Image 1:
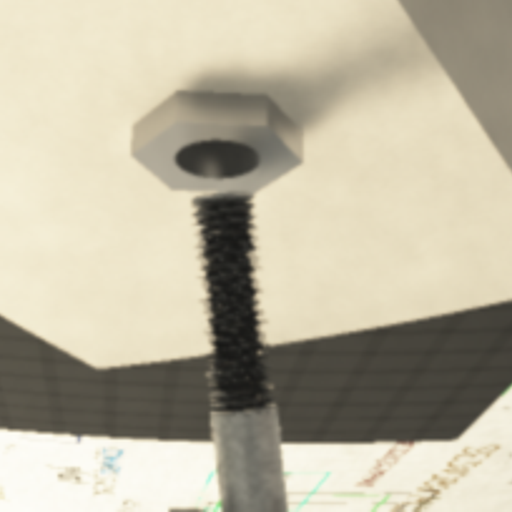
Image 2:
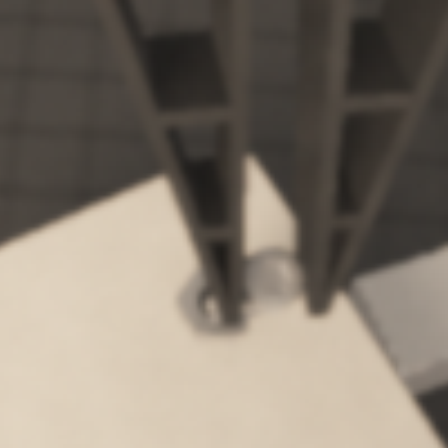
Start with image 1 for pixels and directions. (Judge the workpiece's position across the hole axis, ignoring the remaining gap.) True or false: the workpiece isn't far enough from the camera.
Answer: False

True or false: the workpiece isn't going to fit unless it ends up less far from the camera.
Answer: True

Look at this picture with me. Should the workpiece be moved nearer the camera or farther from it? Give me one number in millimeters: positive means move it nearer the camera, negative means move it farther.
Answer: +2 mm

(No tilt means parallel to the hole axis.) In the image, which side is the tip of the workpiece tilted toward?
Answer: Left

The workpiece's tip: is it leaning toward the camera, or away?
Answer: toward
